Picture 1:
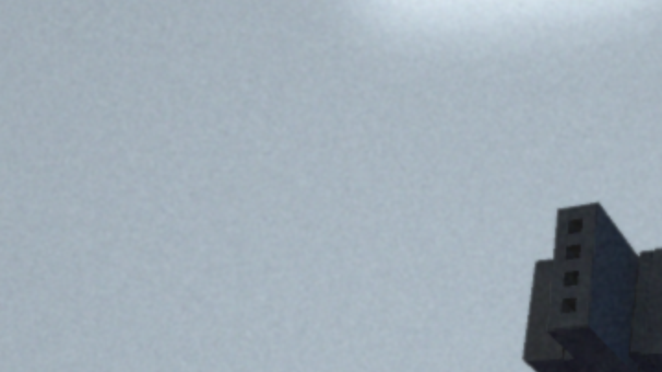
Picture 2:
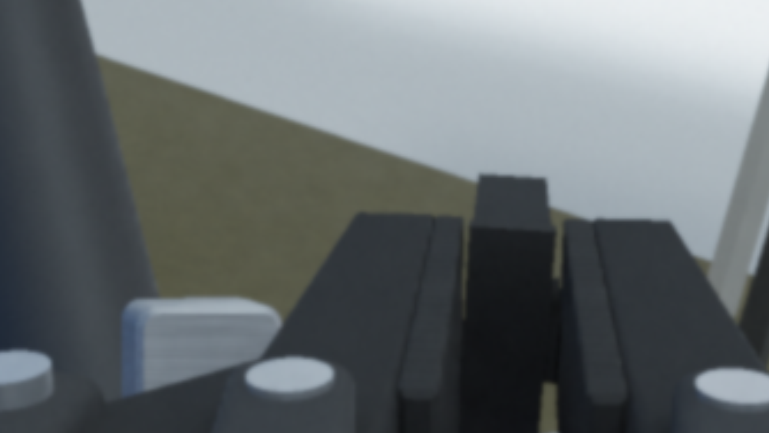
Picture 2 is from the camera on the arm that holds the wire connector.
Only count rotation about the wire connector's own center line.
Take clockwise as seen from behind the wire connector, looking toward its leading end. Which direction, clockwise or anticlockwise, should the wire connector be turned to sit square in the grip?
Anticlockwise
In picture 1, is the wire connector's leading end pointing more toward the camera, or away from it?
Toward
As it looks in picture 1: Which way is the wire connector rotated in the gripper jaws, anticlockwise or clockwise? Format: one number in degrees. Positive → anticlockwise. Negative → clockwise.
3
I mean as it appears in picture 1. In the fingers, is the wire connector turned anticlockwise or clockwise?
Anticlockwise
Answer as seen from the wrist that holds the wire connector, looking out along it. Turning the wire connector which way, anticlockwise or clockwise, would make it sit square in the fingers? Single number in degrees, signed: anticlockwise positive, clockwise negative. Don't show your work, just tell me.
3
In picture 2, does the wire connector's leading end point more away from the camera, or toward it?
Away
